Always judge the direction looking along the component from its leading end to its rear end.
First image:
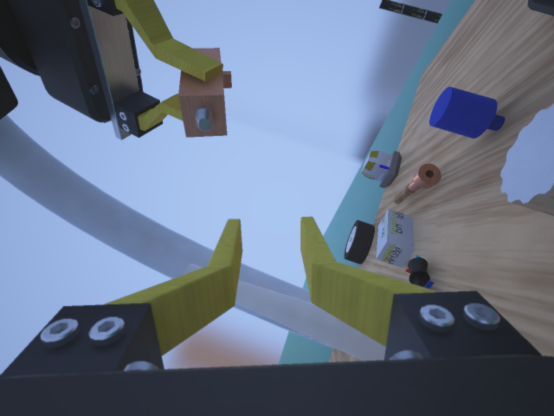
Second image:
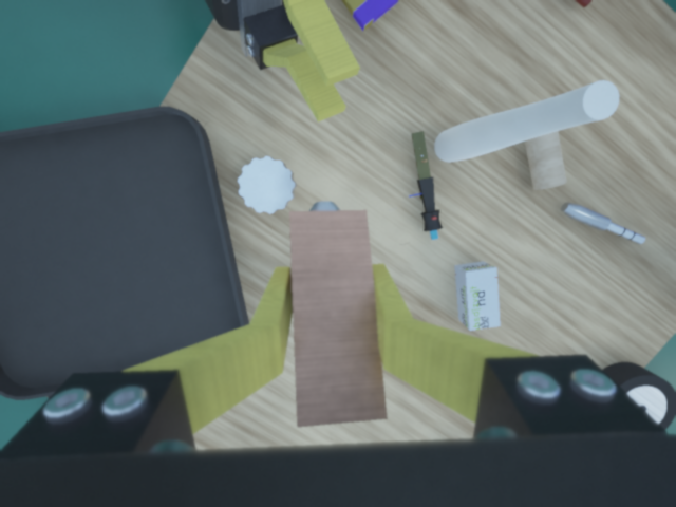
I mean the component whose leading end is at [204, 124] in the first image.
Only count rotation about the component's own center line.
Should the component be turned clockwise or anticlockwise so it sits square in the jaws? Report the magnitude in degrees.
clockwise, 6°
